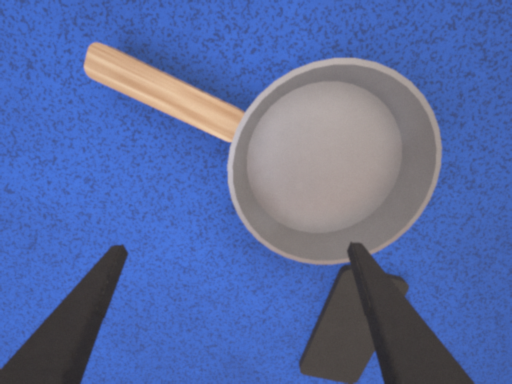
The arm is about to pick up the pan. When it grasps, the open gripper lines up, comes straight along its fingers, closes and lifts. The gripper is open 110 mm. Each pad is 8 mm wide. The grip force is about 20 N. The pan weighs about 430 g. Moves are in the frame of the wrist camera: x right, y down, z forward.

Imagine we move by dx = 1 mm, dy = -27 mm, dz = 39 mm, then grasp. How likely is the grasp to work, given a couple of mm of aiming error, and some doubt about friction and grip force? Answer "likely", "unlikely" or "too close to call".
unlikely

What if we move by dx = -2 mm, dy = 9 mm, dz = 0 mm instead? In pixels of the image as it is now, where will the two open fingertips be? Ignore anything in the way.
(122, 267) and (345, 265)

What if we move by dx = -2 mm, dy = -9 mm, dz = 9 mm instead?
(130, 228) and (338, 226)

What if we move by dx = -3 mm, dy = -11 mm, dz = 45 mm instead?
(154, 218) and (321, 216)

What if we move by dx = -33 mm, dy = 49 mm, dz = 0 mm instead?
(60, 348) and (282, 346)

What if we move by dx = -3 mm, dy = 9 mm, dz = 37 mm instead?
(149, 250) and (324, 249)

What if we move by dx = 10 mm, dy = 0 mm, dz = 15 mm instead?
(157, 243) and (358, 240)

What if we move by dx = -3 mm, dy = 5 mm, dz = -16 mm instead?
(101, 268) and (353, 265)
